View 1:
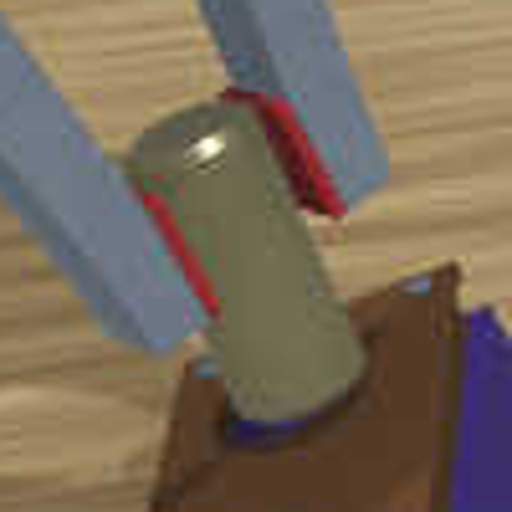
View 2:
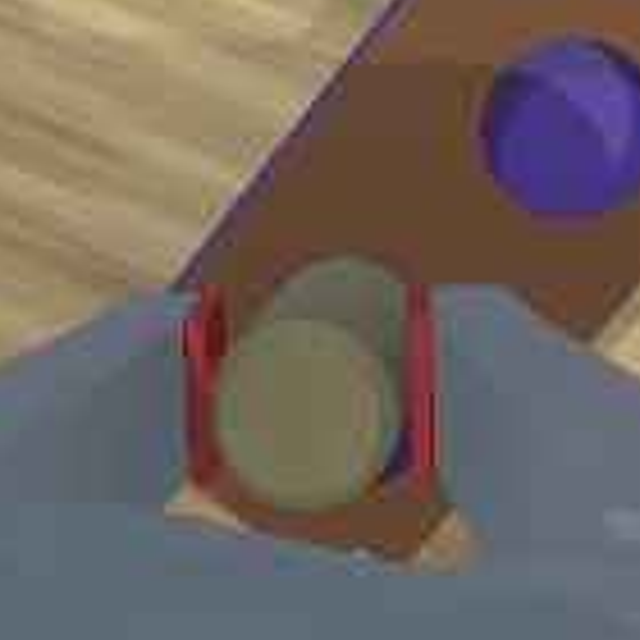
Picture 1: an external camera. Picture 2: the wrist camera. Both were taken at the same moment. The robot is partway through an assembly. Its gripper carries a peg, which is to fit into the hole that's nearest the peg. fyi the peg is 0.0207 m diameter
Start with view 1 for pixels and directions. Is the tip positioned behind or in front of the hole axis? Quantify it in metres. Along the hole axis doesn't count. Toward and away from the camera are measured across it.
0.0097 m in front
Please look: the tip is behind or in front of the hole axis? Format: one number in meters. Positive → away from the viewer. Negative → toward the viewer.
-0.0097
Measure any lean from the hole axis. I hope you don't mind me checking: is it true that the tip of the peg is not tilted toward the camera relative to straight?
No
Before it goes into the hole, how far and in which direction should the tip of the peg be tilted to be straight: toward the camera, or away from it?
3° away from the camera
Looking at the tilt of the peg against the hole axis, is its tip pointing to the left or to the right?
left
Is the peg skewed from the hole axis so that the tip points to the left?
yes
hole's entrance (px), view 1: (281, 394)
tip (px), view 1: (305, 392)
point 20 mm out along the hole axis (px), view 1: (221, 289)
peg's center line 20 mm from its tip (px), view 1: (252, 277)
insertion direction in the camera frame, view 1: [0.45, 0.80, 0.40]
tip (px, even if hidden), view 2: (347, 334)
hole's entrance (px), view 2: (349, 404)
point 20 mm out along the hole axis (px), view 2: (345, 441)
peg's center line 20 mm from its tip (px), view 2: (328, 367)
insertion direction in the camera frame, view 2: [-0.02, -0.20, 0.98]
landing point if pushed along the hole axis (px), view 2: (348, 329)
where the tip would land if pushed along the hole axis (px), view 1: (314, 408)
